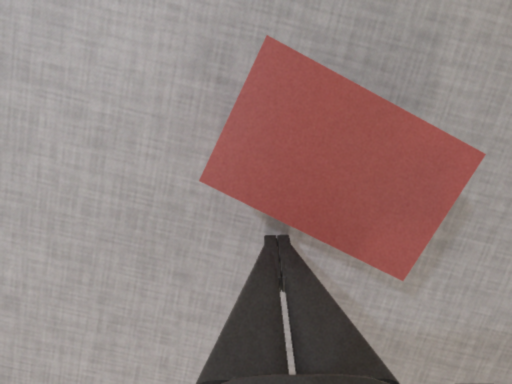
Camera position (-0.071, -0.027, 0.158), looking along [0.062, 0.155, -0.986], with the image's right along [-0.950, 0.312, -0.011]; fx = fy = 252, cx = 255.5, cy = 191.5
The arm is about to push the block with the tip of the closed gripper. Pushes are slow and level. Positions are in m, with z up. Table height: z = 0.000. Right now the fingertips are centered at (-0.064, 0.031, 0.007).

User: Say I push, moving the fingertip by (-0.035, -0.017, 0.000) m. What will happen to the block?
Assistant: It slides, and turns counterclockwise by about 20° (seen from above).
